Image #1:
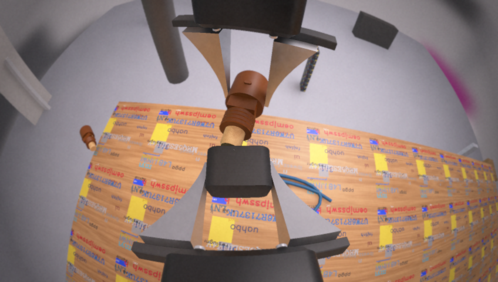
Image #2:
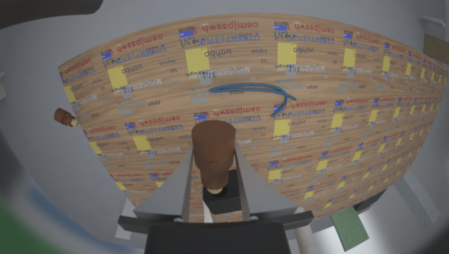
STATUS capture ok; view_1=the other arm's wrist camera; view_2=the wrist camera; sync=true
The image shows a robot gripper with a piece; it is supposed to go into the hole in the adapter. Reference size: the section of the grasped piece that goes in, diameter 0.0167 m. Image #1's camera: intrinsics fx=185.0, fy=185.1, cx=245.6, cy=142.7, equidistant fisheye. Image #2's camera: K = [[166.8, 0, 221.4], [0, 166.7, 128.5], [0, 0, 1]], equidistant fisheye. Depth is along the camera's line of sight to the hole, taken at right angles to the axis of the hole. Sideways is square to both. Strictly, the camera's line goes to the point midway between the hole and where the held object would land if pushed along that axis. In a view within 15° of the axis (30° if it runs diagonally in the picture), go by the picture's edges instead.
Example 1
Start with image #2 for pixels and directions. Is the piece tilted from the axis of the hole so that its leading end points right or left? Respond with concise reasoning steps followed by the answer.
Leading end at (214, 188)
50 mm back along its center line: (213, 152)
If it were straight, that would be at (198, 154)
The difference has a component of 15.1 px right
At about 1.17 px/mm, that's 15.1 / 1.17 = 12.9 mm
Its back end leans asin(12.9 / 50) = 15° that way, so its leading end points left
Answer: left
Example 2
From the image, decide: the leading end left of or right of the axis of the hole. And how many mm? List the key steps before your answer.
Leading end at (214, 188), hole at (219, 190)
Gap along the axis ≈ 4.9 mm
Pushed straight in, it lands at (216, 190)
Its miss has a component of 3.2 px left
Scale that way ≈ 0.93 px/mm
Offset = 3.2 / 0.93 = 3.4 mm
Answer: left, 3.4 mm
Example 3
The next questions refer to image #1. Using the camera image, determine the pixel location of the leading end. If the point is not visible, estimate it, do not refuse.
(229, 147)
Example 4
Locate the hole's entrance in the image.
(234, 153)
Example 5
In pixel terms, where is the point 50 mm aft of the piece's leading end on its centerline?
(246, 100)
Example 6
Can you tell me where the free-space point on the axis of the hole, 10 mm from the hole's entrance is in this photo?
(234, 141)
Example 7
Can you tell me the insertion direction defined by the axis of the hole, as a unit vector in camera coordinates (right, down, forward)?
[0.02, 0.88, -0.47]
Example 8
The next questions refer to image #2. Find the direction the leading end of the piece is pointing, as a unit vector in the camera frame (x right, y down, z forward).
[-0.01, 0.85, 0.53]
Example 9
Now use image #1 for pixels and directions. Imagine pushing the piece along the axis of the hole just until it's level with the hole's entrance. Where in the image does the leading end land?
(229, 153)
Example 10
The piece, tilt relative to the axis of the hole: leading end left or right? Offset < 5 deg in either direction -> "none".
left
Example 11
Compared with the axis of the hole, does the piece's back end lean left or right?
right
